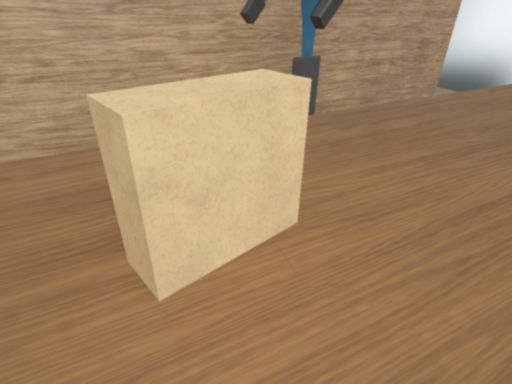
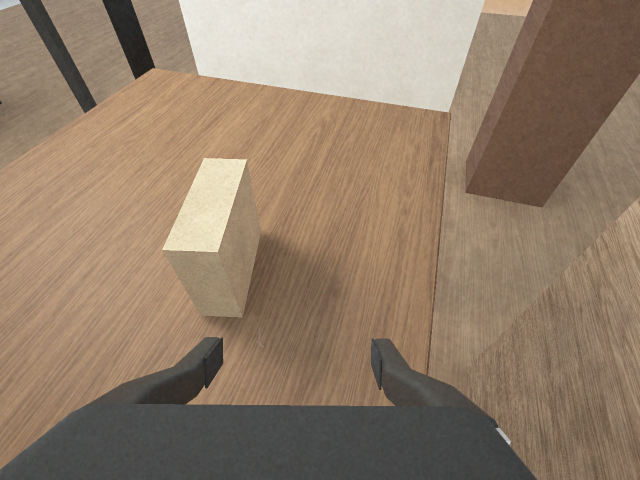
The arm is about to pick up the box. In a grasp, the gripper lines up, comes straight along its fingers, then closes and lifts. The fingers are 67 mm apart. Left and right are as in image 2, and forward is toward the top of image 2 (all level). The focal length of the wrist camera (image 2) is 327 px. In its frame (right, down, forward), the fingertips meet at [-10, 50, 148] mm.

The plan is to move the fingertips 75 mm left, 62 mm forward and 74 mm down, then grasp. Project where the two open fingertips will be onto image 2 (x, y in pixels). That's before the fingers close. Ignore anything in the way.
[160, 307] and [249, 308]

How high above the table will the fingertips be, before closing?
38 mm

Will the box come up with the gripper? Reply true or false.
false
